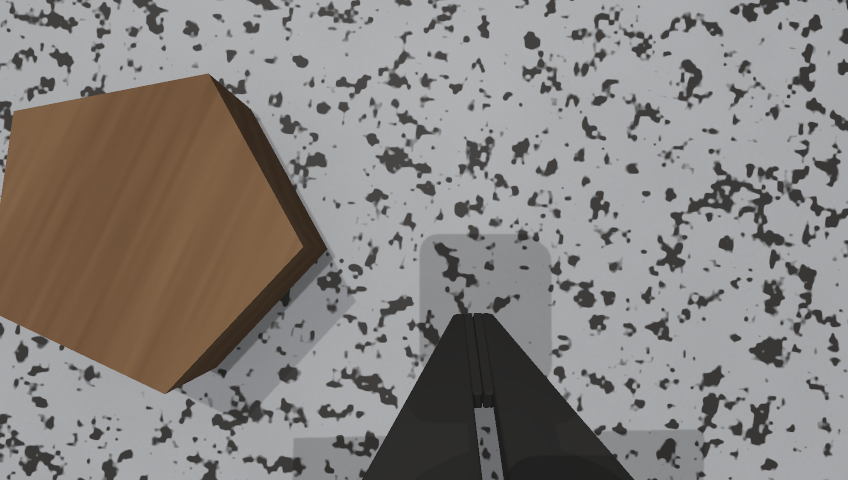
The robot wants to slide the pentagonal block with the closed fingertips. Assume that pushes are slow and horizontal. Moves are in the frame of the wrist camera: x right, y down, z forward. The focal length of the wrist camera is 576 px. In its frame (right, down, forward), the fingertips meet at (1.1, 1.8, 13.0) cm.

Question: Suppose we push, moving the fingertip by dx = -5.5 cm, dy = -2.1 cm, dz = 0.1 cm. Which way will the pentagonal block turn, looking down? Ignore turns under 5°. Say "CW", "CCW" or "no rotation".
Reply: CCW

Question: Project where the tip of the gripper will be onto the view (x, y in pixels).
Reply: (229, 227)

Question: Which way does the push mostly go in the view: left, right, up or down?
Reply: left

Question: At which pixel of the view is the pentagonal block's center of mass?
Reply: (166, 229)

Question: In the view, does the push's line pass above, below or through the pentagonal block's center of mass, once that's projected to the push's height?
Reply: Above it
